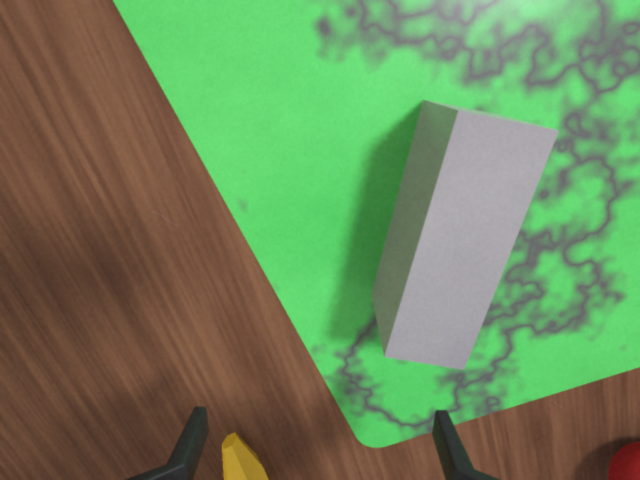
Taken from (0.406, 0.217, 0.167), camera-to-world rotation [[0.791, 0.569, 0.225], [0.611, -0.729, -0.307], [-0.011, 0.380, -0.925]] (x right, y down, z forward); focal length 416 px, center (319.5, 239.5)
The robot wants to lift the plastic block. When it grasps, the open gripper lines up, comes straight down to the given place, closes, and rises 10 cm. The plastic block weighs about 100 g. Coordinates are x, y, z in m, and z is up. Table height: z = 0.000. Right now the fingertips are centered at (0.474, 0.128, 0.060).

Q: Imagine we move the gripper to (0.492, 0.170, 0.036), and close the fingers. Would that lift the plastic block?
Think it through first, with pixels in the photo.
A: Open fingertips: (325, 327) and (532, 330)
Their height above the table: 0.036 m
Way in: clear.
The fingers overlap it by 0.009 m from their tips.
Width at the pads: 0.031 m
Once gripped, the pads press on it about 10° from head-on.
Weight: about 100 g
Center of mass: (443, 231), 0.034 m horizontally from the middle of where it's gripped
The pads can hold that.
Answer: Yes.
